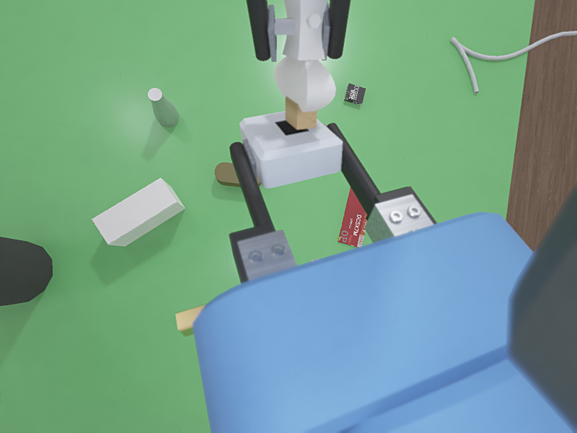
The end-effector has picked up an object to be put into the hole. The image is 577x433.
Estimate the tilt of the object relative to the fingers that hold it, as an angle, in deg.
38°
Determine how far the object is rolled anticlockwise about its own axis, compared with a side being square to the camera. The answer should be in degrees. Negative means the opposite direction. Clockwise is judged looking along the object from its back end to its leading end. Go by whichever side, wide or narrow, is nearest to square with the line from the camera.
+23
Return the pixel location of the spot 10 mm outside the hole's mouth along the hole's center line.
[290, 104]
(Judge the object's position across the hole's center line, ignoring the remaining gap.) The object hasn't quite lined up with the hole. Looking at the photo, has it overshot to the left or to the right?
It has overshot to the right.
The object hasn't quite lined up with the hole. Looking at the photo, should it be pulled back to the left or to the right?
It should be pulled back to the left.
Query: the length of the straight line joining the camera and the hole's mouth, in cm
15.1 cm
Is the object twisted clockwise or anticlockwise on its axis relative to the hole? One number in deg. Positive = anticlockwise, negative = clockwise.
+2
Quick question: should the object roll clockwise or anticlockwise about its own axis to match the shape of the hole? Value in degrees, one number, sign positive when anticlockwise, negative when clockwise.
-2
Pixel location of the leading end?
[300, 123]
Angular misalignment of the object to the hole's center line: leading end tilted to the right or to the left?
Left
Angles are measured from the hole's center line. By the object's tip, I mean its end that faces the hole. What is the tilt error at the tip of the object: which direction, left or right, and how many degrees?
Left, 4°
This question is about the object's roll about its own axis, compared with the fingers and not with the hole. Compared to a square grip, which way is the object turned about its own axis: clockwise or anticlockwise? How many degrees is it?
Anticlockwise, 22°
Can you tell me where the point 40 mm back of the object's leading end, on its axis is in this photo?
[304, 22]
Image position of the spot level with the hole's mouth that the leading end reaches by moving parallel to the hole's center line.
[300, 125]
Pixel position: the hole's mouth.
[291, 126]
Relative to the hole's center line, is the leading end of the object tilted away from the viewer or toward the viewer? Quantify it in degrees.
Toward, 5°
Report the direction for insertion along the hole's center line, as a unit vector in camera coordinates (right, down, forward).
[0.05, 0.78, 0.62]
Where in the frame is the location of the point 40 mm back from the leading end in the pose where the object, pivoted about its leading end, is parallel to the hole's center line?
[296, 23]
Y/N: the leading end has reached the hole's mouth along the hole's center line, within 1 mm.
Yes
